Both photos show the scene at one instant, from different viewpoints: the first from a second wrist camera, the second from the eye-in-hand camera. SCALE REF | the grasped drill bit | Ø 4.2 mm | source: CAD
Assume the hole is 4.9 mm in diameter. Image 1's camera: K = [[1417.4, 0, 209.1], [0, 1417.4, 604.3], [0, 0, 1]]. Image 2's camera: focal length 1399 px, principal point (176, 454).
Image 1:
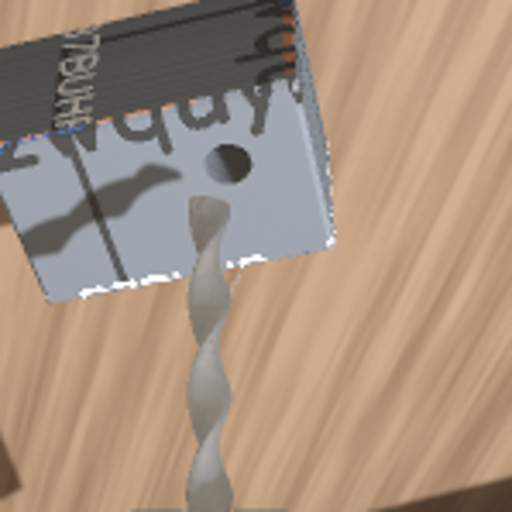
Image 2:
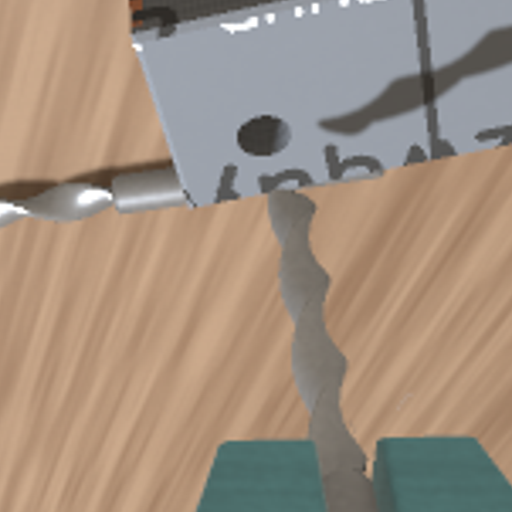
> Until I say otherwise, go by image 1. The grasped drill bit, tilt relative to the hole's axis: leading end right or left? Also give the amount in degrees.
0°

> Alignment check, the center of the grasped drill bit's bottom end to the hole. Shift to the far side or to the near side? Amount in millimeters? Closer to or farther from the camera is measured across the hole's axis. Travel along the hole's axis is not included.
far side, 0.7 mm

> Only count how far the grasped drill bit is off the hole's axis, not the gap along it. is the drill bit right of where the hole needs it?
no

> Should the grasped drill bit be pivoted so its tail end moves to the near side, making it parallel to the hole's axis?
yes
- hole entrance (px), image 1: (228, 164)
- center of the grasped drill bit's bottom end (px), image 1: (209, 203)
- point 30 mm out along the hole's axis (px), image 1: (227, 373)
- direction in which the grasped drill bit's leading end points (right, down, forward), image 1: [0.00, -0.92, 0.40]
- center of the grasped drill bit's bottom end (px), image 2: (290, 199)
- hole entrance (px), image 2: (264, 136)
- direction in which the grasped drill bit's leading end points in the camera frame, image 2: [-0.04, -0.68, 0.73]
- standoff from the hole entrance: 7.1 mm
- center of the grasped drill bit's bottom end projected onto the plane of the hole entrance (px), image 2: (283, 141)
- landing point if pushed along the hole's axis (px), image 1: (210, 158)

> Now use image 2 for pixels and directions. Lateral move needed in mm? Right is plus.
-1.7 mm

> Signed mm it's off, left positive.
-1.7 mm

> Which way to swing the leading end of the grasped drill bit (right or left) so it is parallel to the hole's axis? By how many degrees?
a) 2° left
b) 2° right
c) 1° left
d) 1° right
b

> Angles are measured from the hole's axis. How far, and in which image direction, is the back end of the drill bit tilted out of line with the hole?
2° to the right
